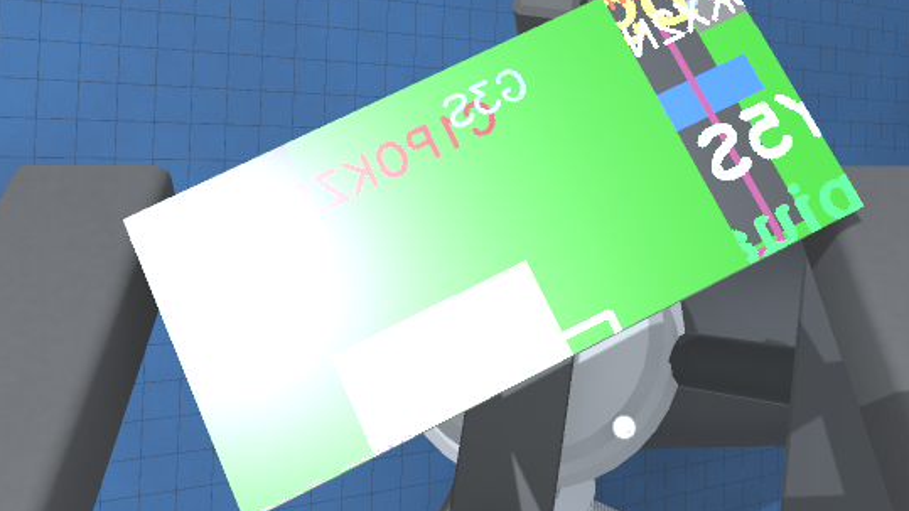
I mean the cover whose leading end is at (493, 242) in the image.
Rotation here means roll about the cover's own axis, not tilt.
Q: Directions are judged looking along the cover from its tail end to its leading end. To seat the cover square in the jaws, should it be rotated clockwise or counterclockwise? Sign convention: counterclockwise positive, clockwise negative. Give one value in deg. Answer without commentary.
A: -26
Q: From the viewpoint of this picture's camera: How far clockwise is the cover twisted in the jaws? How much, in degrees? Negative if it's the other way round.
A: -26
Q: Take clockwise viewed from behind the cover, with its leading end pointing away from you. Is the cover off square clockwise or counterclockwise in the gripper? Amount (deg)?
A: counterclockwise, 26°
